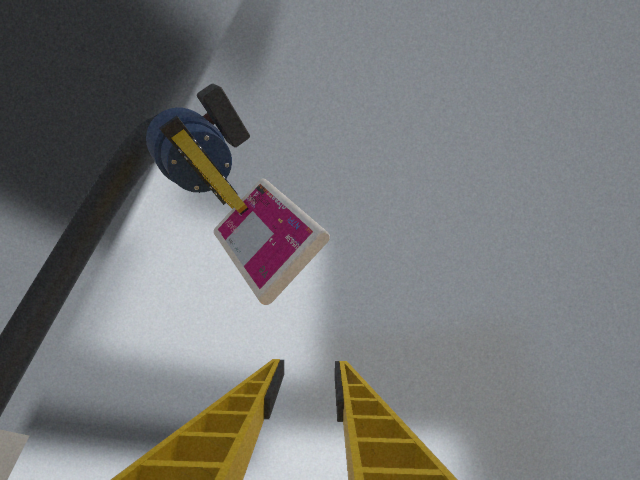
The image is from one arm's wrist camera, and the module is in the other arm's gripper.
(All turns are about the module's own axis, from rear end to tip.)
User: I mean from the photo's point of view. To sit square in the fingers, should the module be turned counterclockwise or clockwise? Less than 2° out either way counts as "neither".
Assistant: Clockwise
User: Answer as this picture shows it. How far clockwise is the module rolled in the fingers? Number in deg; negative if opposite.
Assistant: -10.7
